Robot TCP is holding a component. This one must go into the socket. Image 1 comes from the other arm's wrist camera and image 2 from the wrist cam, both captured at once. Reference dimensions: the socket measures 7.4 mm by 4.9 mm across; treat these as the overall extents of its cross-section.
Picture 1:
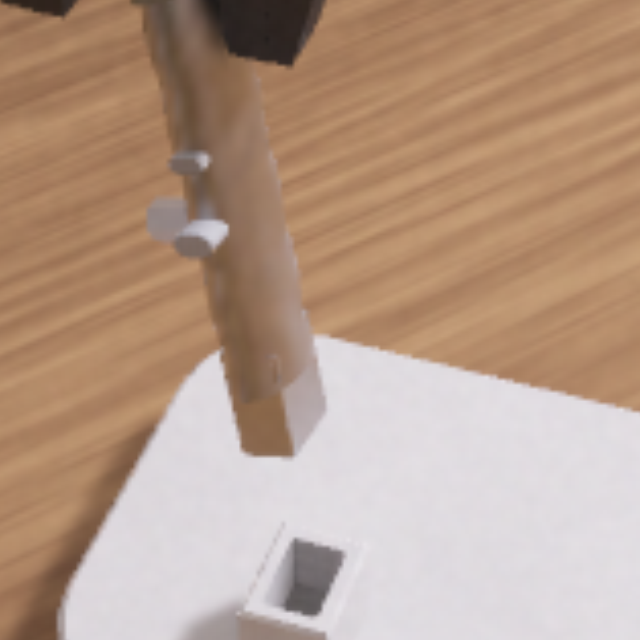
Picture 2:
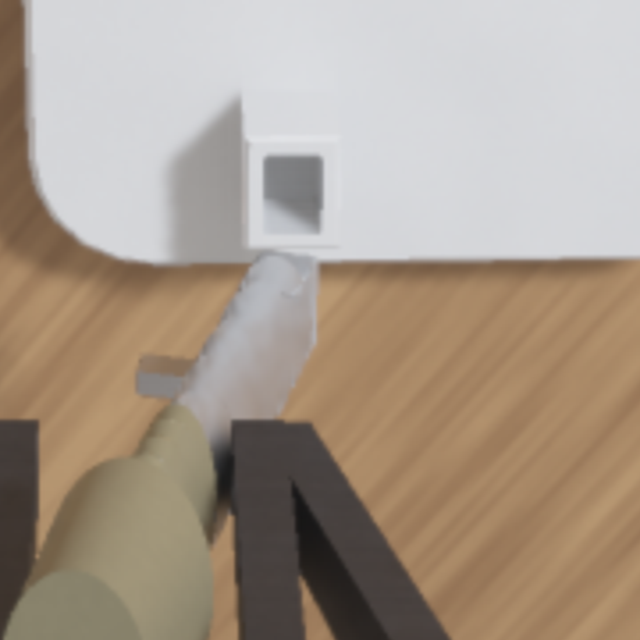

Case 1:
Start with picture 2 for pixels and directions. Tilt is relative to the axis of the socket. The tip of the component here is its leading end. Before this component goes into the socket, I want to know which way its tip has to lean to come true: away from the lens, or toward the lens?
Toward the lens

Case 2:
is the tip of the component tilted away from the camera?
yes

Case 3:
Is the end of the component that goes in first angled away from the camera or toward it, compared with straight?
away

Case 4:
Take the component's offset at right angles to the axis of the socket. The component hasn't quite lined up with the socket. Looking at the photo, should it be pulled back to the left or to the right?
It should be pulled back to the right.

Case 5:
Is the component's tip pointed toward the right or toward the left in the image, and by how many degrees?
Toward the right, 12.6°

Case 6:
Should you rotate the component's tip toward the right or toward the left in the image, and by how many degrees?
Toward the left, 12.6°

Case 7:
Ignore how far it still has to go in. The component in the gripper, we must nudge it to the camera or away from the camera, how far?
Away from the camera, 0.7 mm.

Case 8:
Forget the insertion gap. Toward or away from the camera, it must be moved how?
Away from the camera
